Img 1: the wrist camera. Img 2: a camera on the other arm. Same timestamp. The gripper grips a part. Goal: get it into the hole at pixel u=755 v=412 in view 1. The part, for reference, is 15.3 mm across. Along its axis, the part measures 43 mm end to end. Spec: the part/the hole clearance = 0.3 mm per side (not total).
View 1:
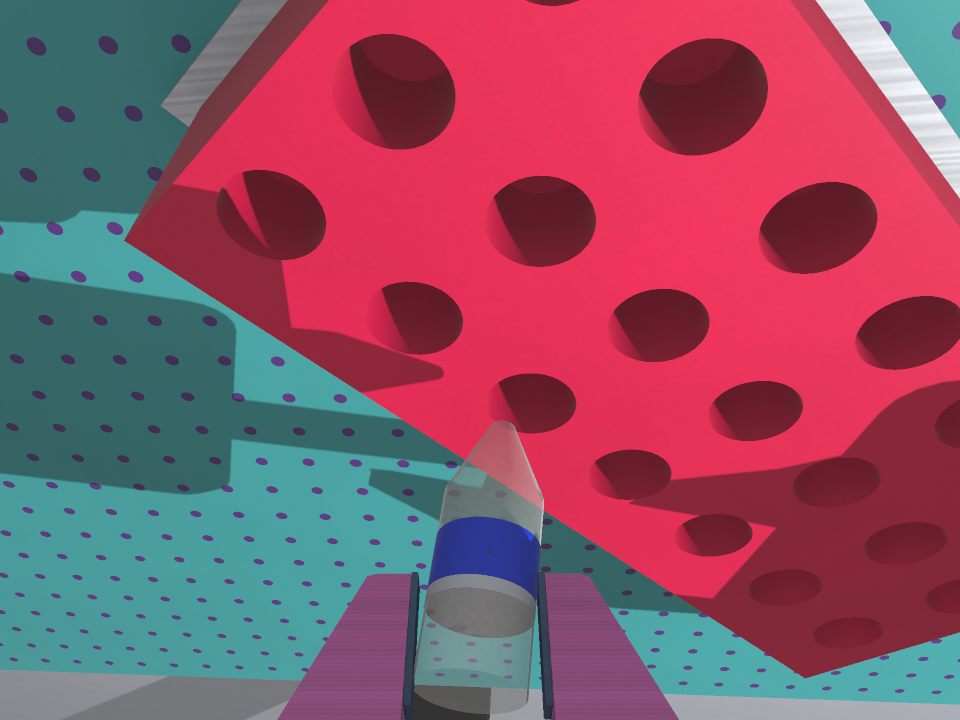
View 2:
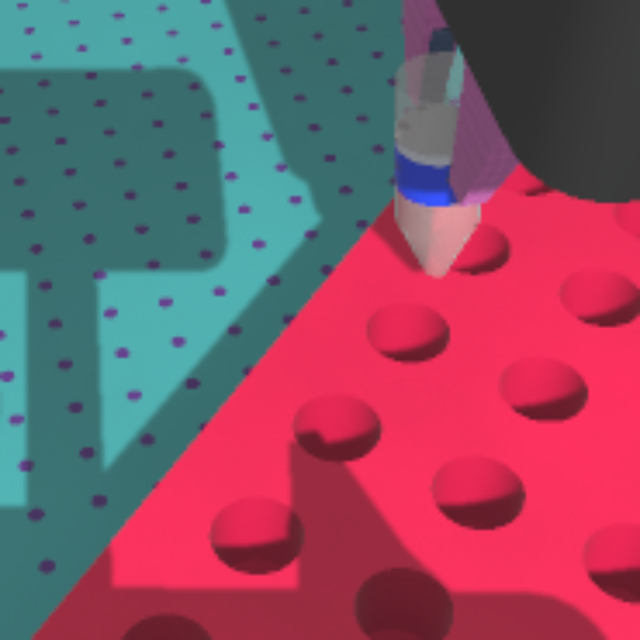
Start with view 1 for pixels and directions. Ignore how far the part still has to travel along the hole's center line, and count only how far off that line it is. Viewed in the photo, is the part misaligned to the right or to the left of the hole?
Left
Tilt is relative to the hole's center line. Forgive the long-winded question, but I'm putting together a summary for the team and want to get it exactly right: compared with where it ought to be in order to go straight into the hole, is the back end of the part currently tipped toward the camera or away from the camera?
Away
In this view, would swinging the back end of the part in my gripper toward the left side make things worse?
Yes
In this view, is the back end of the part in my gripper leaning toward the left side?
Yes
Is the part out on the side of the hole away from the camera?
No
